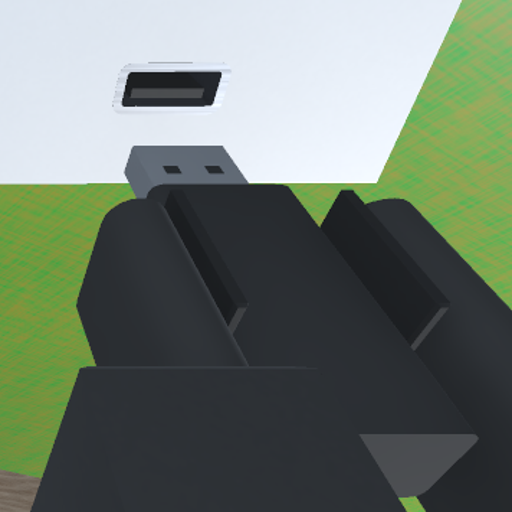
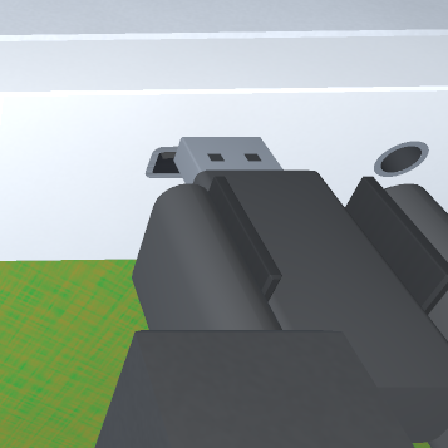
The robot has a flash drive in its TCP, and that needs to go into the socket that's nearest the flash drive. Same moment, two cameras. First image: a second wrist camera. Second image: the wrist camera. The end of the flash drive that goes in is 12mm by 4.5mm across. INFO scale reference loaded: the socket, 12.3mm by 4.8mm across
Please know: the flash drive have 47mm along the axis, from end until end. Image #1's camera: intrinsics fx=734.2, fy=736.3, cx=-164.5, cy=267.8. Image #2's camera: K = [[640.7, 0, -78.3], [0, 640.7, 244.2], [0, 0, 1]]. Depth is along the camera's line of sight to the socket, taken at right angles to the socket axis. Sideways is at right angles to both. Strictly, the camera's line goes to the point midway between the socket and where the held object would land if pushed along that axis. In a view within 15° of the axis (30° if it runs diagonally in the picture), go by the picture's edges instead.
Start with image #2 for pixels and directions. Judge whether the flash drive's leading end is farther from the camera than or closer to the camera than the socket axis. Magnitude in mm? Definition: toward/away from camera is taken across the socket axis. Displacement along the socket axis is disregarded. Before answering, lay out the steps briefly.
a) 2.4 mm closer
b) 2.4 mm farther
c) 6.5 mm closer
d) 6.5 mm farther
Image #2: leading end at (216, 148), socket at (192, 162)
Image #1: leading end at (172, 159), socket at (170, 89)
Let g be the gap along the axis, d the offset away from image #2's camera, and s the offset to the right in image #2
s ≈ 4.0 mm
In image #2 it looks -0.6 mm out along the axis: 0.74 g + 0.67 d - 0.02 s = -0.6
In image #1 it looks 7.1 mm out along the axis: 0.52 g - 0.82 d - 0.24 s = 7.1
Solving: g = 5.2 mm, d = -6.5 mm
=> c
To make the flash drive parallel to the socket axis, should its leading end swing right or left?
Right
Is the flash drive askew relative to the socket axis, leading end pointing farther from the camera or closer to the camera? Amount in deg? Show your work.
Leading end at (216, 148)
30 mm back along its center line: (302, 291)
If it were straight, that would be at (291, 312)
The difference has a component of 14.5 px closer to the camera
At about 4.21 px/mm, that's 14.5 / 4.21 = 3.4 mm
Its tail end leans asin(3.4 / 30) = 7° that way, so its leading end points farther from the camera
=> Farther, 7°
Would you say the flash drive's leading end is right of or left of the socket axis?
Right
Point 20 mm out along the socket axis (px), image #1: (236, 157)
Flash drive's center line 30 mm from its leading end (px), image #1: (270, 324)
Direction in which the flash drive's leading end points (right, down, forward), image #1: [0.00, -0.68, 0.74]
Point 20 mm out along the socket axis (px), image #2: (230, 255)
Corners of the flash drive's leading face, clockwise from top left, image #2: (180, 135), (260, 135), (250, 160), (172, 160)
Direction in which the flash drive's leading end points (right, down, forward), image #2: [0.00, -0.68, 0.74]
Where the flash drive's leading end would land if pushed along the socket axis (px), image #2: (205, 126)
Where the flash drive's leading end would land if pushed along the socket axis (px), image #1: (158, 142)
